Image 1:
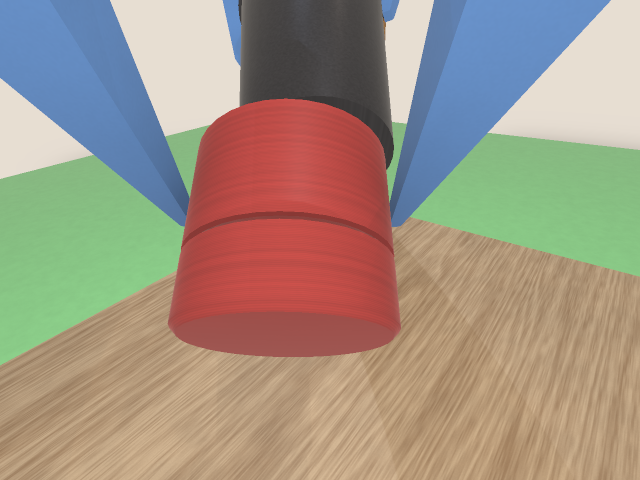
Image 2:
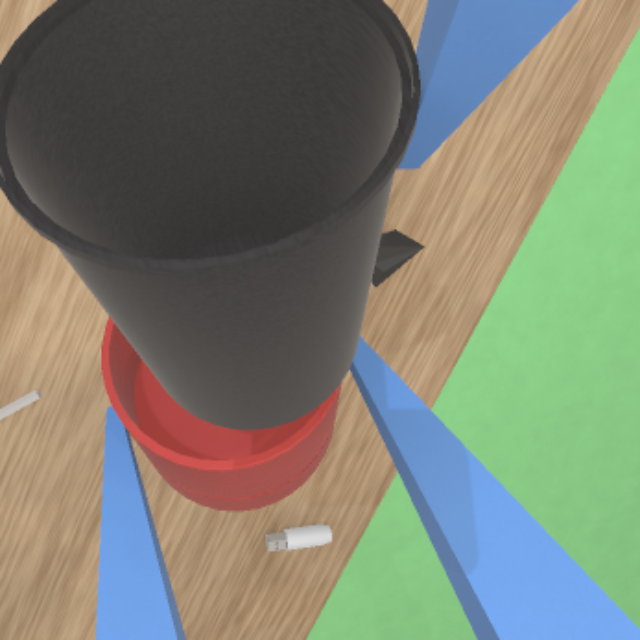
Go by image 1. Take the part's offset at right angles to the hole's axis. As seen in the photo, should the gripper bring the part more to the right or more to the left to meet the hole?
It should bring it more to the left.

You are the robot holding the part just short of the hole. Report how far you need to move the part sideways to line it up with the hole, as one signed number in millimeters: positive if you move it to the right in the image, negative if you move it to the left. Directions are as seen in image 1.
-7.9 mm

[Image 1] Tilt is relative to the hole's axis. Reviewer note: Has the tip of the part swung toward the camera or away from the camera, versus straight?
The tip has swung 3.2° toward the camera.
